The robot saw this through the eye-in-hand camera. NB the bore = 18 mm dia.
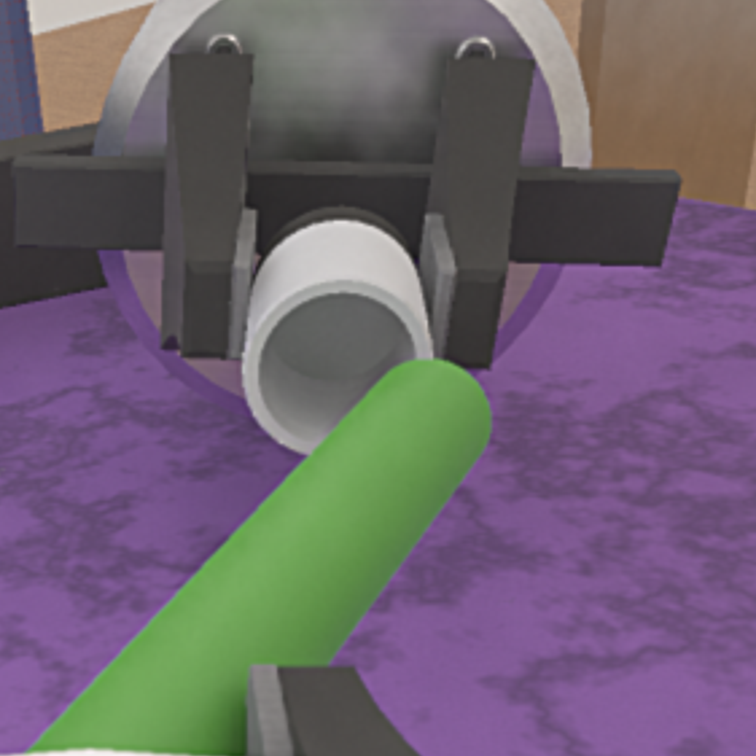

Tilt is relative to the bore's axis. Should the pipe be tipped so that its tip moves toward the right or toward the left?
Its tip should move toward the left.
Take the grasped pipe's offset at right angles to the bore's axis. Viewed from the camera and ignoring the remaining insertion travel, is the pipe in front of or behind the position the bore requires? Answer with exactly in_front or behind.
behind
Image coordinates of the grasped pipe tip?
(428, 420)
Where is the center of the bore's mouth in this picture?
(336, 371)
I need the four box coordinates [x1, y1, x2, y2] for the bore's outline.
[257, 292, 417, 445]
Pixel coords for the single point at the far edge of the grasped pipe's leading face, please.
(432, 479)
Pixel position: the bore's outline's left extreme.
(258, 385)
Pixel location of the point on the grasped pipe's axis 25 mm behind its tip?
(351, 512)
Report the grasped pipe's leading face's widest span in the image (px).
125
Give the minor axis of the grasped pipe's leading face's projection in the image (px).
118
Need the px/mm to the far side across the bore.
8.5
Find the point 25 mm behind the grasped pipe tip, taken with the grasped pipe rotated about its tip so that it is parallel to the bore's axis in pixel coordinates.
(445, 521)
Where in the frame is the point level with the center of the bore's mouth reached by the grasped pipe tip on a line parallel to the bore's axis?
(424, 399)
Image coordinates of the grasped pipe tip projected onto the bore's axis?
(337, 392)
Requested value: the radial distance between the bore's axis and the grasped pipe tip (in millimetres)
11
